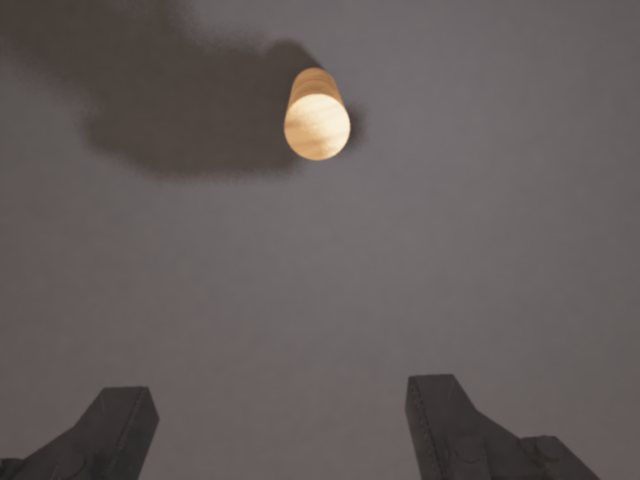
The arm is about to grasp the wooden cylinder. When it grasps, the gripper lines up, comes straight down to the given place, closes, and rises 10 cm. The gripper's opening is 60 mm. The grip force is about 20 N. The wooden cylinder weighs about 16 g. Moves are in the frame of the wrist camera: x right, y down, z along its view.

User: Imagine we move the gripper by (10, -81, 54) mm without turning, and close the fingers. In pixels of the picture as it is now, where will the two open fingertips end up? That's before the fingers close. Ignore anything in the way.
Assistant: (242, 126) and (402, 120)

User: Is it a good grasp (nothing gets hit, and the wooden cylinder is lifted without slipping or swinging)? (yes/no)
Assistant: yes

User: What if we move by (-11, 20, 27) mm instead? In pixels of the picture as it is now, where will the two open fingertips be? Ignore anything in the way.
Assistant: (155, 431) and (351, 423)

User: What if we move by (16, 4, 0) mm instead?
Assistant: (223, 419) and (474, 408)
